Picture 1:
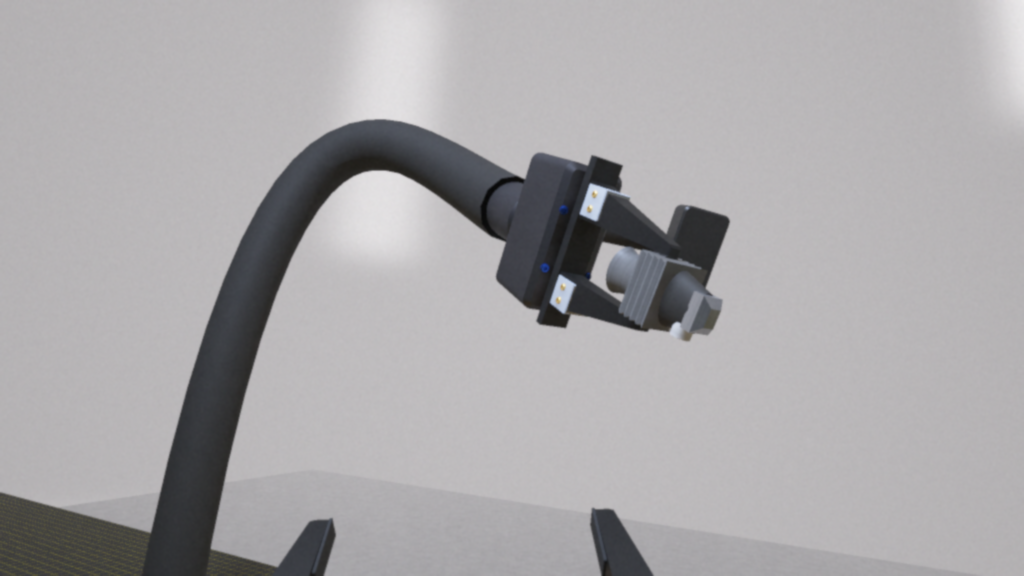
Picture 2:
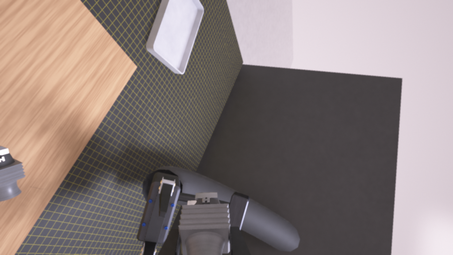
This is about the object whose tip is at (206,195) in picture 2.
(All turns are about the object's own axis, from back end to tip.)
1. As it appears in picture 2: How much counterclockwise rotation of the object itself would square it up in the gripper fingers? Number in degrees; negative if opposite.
0

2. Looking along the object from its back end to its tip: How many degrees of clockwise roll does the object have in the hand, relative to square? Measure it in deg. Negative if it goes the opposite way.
0

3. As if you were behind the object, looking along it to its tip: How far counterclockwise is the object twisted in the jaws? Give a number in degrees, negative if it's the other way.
0
